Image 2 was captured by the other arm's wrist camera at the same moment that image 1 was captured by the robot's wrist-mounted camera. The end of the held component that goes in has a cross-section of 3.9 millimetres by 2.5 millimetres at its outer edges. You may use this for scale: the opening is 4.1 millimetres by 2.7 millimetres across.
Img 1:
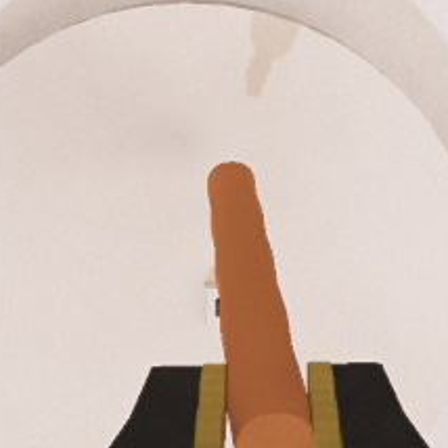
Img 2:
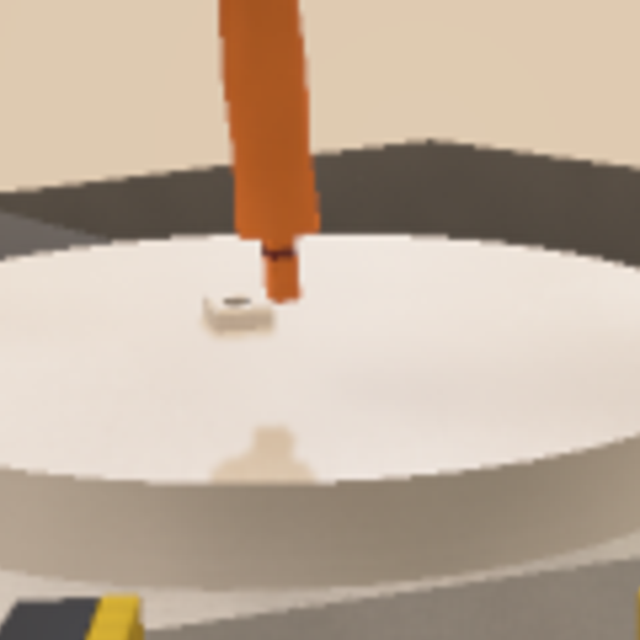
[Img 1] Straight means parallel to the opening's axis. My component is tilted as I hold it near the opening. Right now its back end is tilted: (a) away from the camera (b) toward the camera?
a
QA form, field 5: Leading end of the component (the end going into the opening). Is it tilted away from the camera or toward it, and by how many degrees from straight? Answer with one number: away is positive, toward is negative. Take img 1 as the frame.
-4°
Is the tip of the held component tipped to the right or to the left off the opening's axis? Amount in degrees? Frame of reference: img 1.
Left, 4 degrees
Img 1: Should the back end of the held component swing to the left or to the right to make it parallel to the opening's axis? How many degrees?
Left, 4 degrees
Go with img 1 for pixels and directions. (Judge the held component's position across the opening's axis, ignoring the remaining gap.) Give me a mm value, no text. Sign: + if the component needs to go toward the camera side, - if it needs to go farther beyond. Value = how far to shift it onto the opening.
-24.7
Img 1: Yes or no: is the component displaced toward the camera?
Yes
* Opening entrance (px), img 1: (222, 307)
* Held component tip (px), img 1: (228, 173)
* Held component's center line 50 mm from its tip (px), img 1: (255, 333)
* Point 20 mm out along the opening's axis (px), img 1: (220, 364)
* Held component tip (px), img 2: (284, 298)
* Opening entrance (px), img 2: (237, 301)
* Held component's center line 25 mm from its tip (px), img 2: (259, 18)
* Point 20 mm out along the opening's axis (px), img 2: (235, 112)
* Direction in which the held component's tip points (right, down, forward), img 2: [0.08, 0.99, 0.10]
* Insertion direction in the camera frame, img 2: [0.00, 0.99, 0.14]
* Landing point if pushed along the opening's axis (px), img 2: (284, 363)
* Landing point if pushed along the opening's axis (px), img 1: (229, 163)
